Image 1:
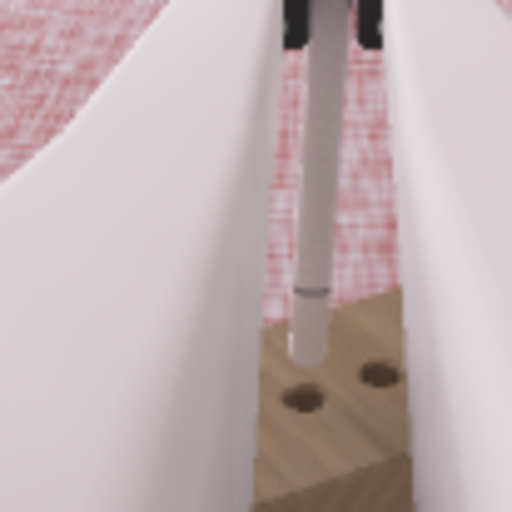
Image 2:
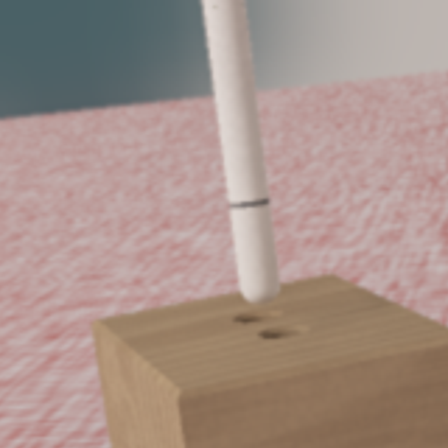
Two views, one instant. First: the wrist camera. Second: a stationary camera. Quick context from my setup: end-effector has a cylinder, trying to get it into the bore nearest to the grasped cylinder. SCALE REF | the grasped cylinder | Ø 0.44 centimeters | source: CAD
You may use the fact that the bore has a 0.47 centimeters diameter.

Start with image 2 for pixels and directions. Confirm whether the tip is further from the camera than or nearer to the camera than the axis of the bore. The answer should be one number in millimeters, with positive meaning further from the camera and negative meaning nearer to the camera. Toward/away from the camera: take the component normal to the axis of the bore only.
1
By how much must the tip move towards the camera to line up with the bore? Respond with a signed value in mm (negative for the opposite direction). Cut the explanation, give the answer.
1
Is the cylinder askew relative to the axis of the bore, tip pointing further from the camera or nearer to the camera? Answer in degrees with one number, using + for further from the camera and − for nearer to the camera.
-3
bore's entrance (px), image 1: (306, 397)
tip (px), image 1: (306, 365)
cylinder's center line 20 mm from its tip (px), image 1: (316, 217)
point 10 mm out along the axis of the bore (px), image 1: (305, 327)
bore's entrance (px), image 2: (283, 331)
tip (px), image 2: (262, 304)
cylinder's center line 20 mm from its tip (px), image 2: (239, 123)
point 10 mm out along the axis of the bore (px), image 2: (271, 243)
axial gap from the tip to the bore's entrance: 3 mm
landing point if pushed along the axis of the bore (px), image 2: (266, 332)
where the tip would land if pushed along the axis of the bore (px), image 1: (307, 387)
